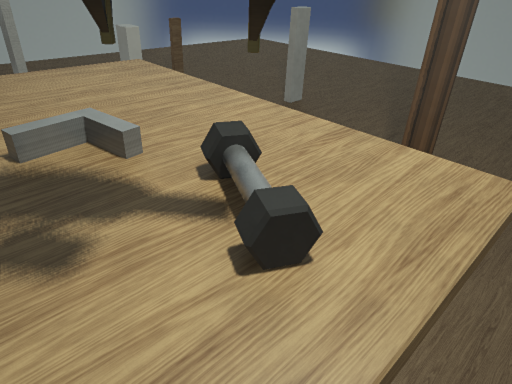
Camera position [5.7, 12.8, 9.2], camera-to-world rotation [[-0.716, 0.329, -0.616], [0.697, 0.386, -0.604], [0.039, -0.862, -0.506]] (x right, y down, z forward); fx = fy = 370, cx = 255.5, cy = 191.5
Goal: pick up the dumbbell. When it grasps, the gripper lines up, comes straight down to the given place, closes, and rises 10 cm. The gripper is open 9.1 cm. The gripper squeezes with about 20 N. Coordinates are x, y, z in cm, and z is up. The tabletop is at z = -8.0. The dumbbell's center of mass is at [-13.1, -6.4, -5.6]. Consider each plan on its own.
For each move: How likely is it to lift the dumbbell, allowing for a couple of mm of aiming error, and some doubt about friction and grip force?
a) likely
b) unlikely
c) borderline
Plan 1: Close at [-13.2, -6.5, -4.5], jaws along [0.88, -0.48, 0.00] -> b
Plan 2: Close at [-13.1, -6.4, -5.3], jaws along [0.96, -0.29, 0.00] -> c
